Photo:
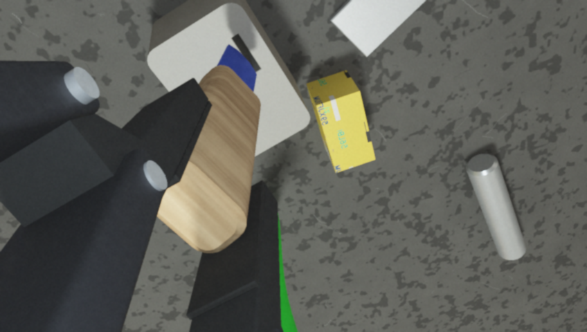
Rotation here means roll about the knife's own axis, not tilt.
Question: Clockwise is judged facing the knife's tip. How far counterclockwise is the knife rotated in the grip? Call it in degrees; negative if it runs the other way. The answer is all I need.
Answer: -11.4
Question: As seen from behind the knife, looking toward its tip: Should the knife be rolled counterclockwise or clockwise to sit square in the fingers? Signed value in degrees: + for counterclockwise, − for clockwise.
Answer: -11.4
